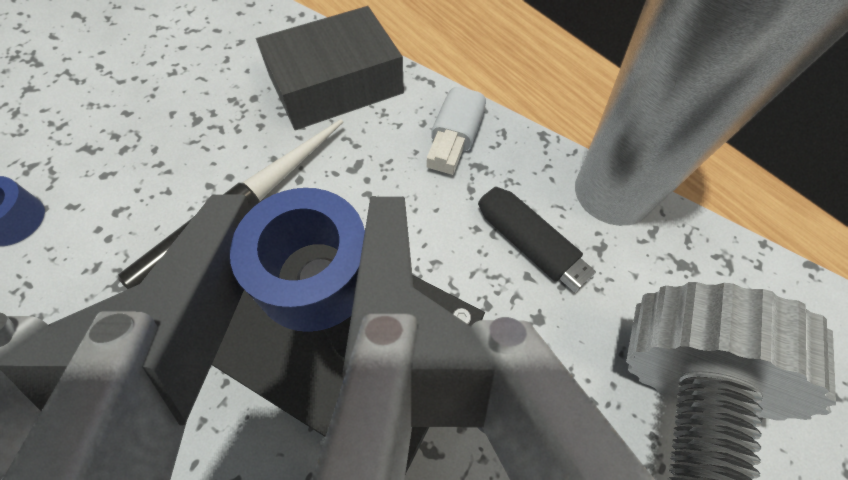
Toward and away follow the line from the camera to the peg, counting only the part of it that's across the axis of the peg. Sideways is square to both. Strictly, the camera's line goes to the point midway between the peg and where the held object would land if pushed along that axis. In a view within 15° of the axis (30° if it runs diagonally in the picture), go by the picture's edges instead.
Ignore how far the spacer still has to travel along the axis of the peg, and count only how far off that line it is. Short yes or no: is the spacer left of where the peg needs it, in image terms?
Yes
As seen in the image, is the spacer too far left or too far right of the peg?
Too far left
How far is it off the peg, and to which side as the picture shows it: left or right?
0.7 mm to the left
